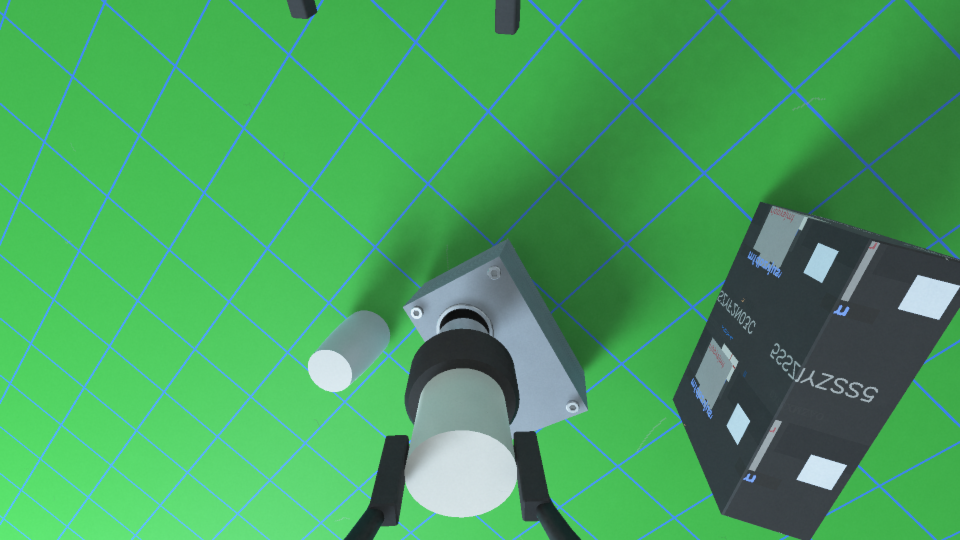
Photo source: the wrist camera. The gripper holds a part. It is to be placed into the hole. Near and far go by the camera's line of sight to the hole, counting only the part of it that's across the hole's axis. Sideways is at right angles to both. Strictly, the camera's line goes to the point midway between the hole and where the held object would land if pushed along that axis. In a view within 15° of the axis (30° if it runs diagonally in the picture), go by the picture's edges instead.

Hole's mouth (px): (464, 332)
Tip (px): (463, 340)
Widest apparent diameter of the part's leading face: 50 px
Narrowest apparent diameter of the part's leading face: 44 px
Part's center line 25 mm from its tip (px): (462, 371)
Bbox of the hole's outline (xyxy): [439, 308, 489, 355]
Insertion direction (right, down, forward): [0.17, -0.29, 0.94]
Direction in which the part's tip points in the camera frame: [-0.03, -0.36, 0.93]
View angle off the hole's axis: 28°
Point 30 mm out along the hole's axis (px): (449, 362)
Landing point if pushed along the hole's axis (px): (467, 331)
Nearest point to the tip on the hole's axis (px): (459, 341)
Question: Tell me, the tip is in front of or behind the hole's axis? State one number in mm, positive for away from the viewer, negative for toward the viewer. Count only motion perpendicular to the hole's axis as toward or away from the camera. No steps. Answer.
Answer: -1.3
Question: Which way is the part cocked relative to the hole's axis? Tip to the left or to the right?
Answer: Left
